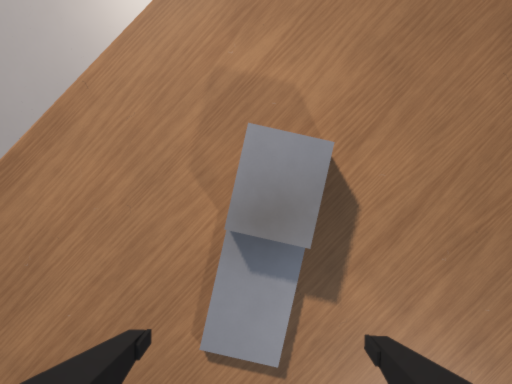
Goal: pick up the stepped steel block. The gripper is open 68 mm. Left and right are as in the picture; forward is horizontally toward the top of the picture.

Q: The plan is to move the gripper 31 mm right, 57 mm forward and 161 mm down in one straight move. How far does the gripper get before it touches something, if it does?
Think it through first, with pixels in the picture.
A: Path of the gripper's tip: [257, 338] to [307, 173]
Height above the table: 188 mm to 27 mm
After 162 mm, a finger hits the stepped steel block at [249, 181].
Answer: About 162 mm

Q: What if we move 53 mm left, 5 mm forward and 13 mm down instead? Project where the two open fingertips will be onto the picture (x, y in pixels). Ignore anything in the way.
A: [7, 311] and [202, 316]

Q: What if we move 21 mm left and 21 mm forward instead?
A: [85, 271] and [297, 277]

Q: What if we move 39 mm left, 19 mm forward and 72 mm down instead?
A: [102, 248] and [247, 252]

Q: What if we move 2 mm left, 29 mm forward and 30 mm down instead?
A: [164, 237] and [342, 241]

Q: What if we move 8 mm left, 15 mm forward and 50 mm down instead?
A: [159, 263] and [320, 267]

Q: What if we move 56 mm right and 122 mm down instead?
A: [298, 270] and [417, 273]
